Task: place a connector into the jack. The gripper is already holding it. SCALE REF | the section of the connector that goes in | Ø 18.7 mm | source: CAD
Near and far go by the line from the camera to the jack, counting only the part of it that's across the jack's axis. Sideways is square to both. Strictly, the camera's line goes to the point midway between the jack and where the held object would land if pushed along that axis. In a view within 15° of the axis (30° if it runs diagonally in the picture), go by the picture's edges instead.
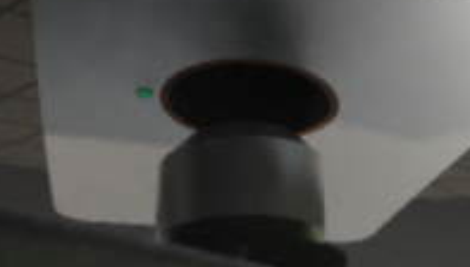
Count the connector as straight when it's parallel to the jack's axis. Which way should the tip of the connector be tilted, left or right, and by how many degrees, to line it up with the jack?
Right, 5 degrees
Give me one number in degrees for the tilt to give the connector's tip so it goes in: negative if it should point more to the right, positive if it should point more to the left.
-5°
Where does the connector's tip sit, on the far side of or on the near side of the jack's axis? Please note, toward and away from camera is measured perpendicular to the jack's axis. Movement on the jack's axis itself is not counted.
near side
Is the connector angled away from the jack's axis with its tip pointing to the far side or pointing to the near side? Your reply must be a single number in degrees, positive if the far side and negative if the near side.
-2
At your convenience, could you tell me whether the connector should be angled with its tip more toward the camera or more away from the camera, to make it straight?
Away
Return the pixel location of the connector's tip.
[242, 145]
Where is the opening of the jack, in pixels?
[249, 103]
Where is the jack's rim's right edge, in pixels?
[329, 110]
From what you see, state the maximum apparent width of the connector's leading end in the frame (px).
116
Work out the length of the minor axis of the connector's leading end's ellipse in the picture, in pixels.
44
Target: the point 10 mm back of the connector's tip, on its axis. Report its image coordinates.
[240, 230]
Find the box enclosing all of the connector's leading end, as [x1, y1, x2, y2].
[184, 121, 300, 165]
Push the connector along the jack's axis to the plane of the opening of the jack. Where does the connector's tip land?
[248, 98]
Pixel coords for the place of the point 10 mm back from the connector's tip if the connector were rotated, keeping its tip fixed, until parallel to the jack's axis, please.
[232, 228]
